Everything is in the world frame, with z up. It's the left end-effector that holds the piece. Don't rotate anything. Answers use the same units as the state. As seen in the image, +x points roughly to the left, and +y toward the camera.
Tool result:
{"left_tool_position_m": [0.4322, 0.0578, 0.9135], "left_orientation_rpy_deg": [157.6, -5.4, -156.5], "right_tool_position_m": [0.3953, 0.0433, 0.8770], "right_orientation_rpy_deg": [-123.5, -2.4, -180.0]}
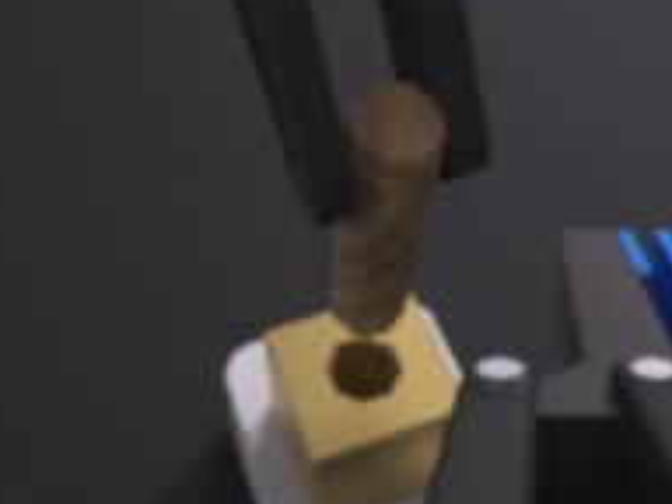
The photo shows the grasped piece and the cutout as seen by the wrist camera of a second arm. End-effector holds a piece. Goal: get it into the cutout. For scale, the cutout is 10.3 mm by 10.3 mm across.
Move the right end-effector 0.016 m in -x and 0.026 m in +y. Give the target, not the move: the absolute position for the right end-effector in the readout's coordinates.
[0.3793, 0.0693, 0.8770]
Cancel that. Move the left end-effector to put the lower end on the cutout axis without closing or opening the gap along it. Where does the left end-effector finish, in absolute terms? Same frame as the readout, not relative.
[0.4328, 0.0565, 0.9135]
